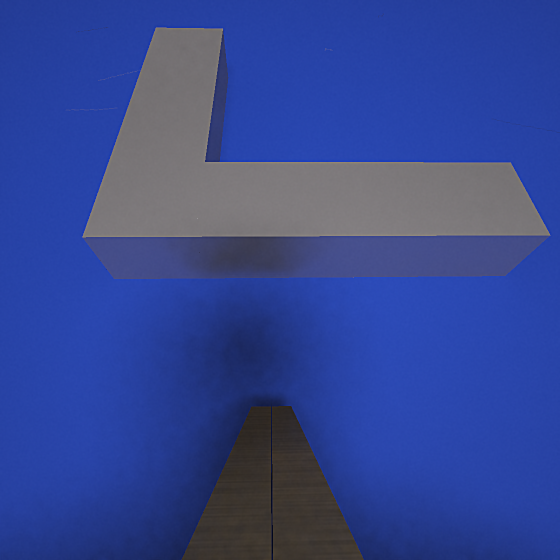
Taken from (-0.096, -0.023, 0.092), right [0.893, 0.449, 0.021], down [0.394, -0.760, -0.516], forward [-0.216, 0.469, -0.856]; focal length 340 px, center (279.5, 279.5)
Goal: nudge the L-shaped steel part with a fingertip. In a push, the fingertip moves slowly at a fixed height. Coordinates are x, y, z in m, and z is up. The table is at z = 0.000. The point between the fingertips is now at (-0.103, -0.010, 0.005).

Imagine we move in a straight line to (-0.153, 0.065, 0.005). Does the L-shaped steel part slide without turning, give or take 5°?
Yes.

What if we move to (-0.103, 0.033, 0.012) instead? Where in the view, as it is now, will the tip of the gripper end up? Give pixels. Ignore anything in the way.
(341, 266)

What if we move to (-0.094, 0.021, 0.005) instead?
(351, 322)

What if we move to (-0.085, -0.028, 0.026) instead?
(319, 558)

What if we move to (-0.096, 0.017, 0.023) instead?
(349, 302)
